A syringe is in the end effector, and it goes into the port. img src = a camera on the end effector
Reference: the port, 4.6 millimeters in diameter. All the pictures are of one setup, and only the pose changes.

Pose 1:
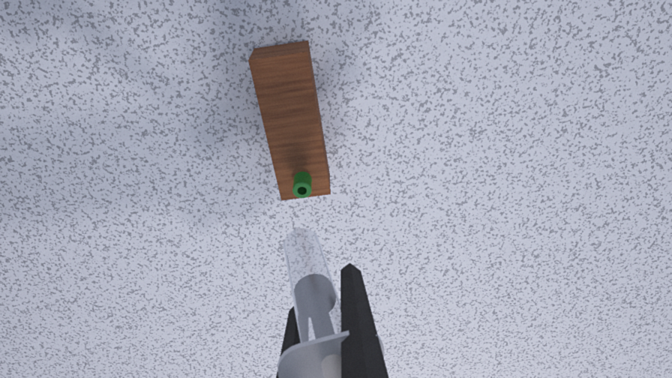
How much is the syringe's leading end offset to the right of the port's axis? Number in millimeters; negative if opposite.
-0.7

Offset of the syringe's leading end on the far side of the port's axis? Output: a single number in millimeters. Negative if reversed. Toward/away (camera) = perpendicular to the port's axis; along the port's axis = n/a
0.8
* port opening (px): (302, 190)
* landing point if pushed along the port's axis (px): (300, 192)

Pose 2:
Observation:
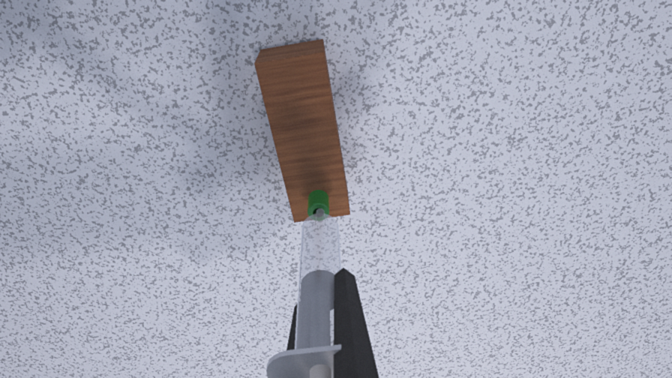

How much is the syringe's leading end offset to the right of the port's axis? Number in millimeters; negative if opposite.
0.8

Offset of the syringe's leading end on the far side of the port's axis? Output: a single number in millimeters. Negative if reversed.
-0.9
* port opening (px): (318, 212)
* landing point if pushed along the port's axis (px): (320, 210)

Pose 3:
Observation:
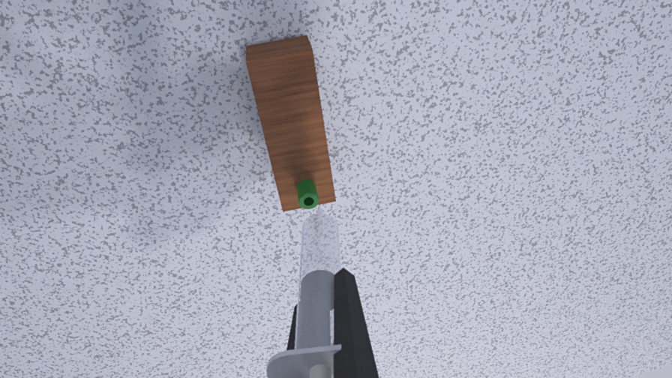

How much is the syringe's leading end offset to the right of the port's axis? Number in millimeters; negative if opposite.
4.0

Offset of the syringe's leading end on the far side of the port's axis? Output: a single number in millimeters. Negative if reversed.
-2.5
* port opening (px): (308, 201)
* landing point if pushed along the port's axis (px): (316, 195)

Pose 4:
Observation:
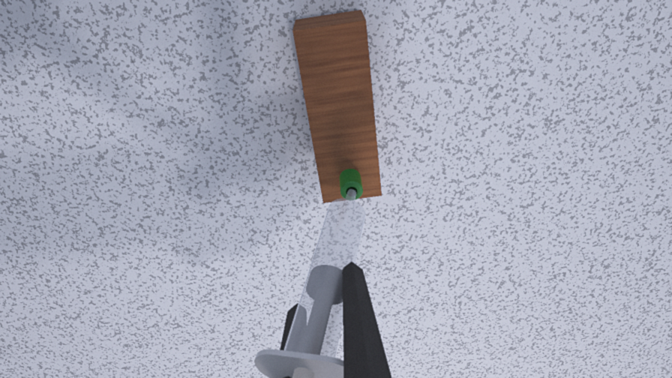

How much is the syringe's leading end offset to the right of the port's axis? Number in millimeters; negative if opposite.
0.1
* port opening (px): (351, 191)
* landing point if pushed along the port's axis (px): (351, 191)

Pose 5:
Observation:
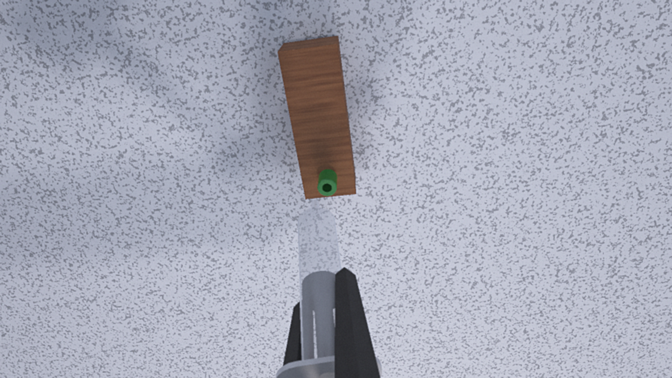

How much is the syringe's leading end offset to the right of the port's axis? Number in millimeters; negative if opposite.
-4.5

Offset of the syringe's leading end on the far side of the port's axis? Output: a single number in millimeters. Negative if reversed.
-6.7
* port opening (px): (327, 187)
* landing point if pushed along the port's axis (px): (318, 173)

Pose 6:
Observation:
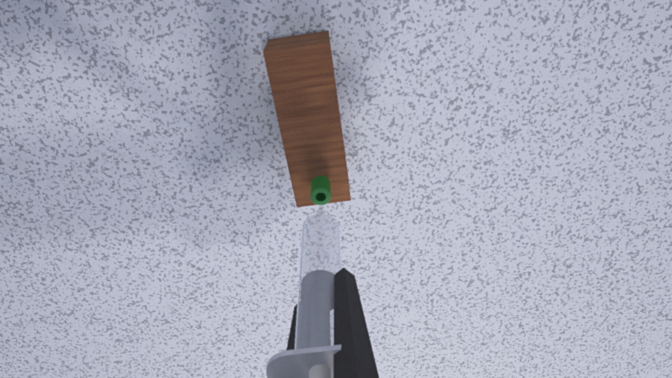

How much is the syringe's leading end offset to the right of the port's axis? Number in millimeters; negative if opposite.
0.0

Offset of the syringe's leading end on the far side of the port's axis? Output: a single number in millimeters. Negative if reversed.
0.1
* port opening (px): (320, 197)
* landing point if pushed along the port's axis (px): (320, 197)

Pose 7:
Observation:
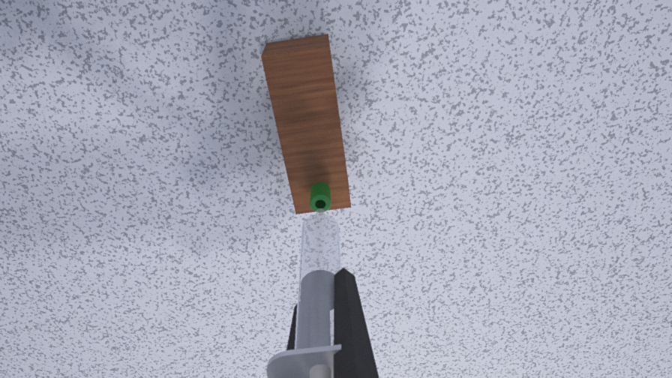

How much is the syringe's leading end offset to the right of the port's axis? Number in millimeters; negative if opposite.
0.0

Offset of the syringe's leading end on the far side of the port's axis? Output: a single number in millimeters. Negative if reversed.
0.0
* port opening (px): (320, 204)
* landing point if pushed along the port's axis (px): (320, 204)

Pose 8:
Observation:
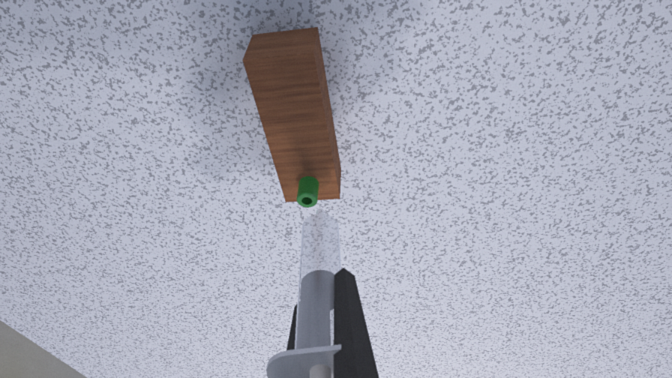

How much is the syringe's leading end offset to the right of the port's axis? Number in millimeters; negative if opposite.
6.1

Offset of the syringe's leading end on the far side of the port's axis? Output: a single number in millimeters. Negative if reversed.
-2.5
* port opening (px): (306, 201)
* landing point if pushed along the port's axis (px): (321, 198)
